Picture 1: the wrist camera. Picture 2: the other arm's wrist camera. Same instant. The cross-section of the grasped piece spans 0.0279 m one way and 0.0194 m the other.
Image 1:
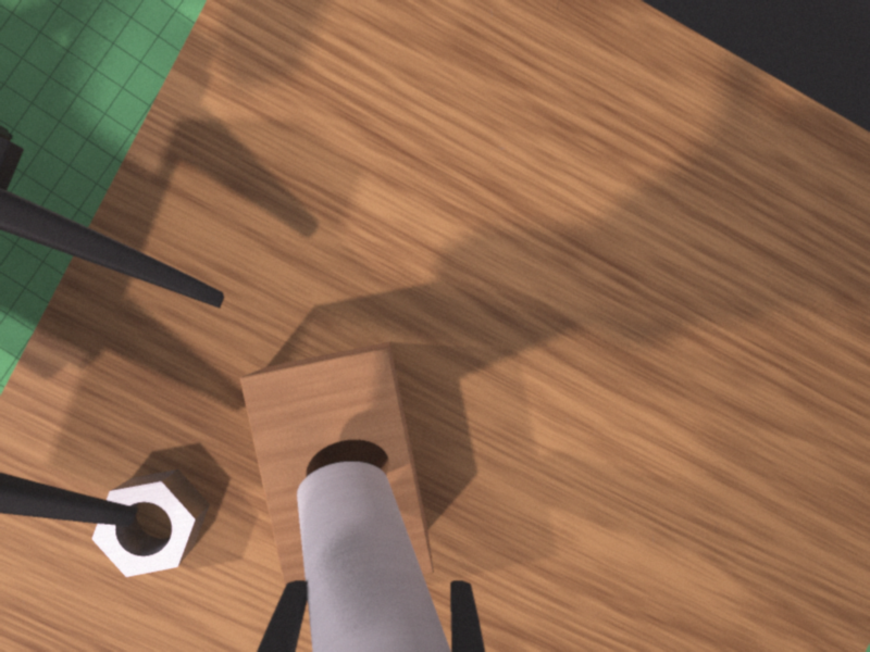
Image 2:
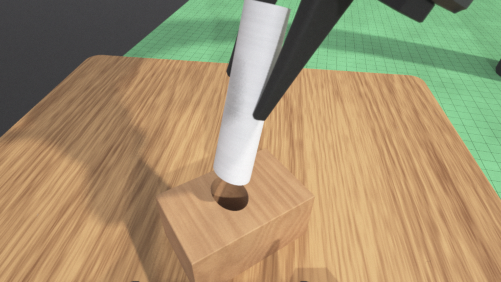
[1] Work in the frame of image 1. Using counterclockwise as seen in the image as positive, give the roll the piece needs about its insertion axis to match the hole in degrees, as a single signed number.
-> 11.3
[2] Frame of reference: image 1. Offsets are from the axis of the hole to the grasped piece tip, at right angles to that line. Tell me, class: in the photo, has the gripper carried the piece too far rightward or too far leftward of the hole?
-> It has carried it too far rightward.
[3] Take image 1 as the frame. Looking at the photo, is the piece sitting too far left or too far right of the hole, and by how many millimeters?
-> Too far right, 1 mm
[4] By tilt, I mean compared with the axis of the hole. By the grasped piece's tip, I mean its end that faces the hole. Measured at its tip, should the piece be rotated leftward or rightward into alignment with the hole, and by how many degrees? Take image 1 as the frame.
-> Rightward, 16.9°
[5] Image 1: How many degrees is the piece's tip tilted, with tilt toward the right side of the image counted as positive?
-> -16.9°
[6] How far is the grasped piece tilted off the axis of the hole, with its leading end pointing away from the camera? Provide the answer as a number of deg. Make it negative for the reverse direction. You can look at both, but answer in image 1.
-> -12.8
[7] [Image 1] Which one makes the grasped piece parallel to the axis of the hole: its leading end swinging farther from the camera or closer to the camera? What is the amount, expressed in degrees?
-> 12.8° farther
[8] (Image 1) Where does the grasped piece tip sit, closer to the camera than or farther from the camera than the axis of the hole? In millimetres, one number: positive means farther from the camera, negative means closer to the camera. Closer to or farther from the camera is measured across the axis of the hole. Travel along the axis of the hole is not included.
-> 2
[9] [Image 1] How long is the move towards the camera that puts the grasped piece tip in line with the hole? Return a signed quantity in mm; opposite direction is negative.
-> 2
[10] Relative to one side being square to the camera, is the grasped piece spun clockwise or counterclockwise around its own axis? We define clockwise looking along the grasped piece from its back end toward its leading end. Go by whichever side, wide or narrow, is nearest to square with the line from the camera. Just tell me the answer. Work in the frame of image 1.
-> Clockwise
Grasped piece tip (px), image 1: (343, 489)
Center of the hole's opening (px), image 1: (348, 469)
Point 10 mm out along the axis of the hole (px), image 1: (345, 477)
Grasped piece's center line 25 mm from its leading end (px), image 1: (356, 543)
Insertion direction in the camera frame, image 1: [-0.07, -0.02, 1.00]
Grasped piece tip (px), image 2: (231, 171)
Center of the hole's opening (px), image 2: (229, 192)
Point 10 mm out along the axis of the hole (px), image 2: (229, 181)
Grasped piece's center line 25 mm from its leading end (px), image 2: (240, 130)
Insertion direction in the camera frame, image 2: [-0.02, 0.76, 0.65]
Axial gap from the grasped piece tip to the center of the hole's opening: 17 mm
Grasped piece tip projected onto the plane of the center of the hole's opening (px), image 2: (232, 191)
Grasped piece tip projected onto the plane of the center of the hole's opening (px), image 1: (348, 474)
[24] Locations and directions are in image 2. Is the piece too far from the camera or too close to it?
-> Too far from the camera, by 1 mm.
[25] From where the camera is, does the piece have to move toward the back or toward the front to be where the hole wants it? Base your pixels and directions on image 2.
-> front
